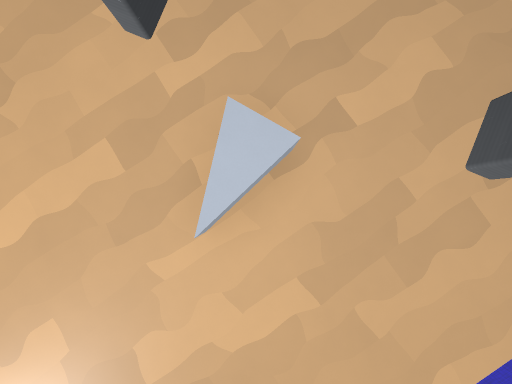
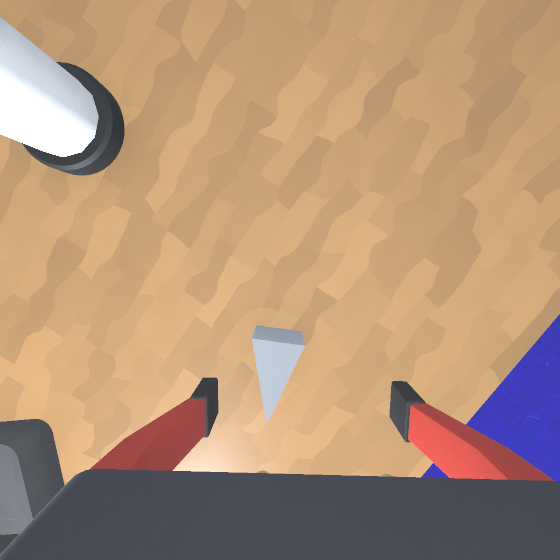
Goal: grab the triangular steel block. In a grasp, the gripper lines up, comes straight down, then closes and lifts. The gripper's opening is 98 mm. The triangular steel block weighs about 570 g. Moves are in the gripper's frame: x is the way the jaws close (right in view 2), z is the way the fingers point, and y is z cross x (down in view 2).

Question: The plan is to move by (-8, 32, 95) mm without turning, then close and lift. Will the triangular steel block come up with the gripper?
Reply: Yes

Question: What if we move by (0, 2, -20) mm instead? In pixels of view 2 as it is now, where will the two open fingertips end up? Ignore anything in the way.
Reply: (207, 423) and (406, 428)

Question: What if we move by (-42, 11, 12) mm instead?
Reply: (156, 399) and (312, 403)

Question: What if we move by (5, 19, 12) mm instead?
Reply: (231, 414) and (388, 417)

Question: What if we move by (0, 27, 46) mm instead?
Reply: (234, 394) and (362, 396)
